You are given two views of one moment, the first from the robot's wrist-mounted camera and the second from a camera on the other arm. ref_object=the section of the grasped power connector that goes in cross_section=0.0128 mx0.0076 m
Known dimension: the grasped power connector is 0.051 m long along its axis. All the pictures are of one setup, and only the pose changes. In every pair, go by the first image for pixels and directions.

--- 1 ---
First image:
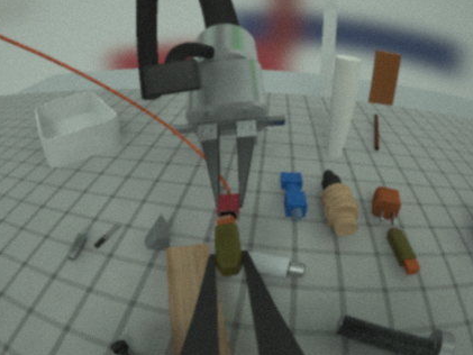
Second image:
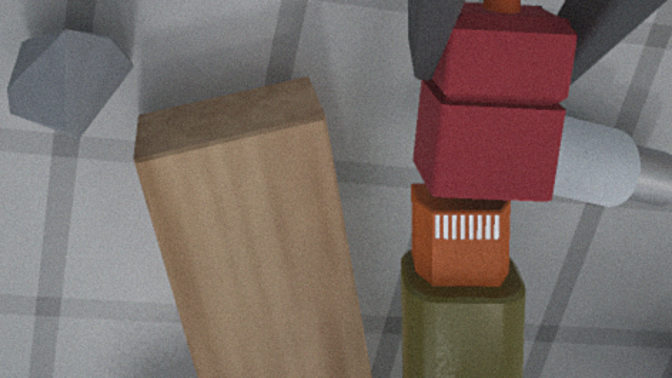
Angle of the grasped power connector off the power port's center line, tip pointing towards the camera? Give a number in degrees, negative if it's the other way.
+1
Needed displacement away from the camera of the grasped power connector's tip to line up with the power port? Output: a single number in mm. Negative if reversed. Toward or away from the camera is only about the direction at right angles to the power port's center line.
-1.5
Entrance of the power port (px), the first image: [227, 215]
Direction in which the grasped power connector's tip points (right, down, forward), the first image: [0.01, -0.44, 0.90]

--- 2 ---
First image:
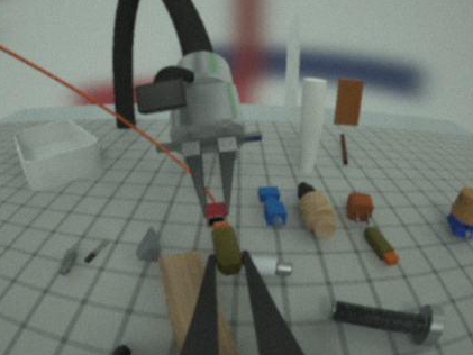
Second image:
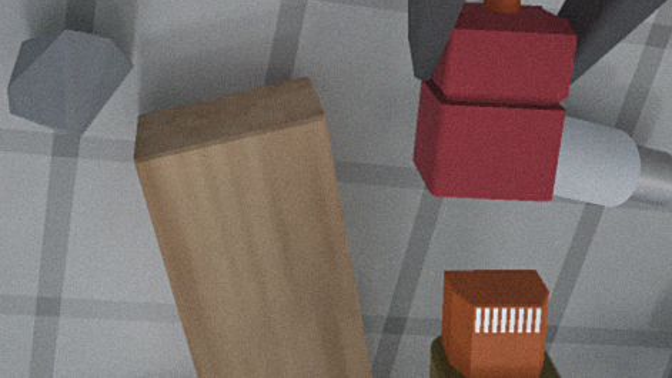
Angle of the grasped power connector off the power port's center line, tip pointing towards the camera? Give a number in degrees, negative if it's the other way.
+1
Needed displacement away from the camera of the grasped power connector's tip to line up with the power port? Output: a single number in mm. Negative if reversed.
+3.7
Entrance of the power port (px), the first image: [216, 221]
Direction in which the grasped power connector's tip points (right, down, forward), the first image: [-0.07, -0.30, 0.95]
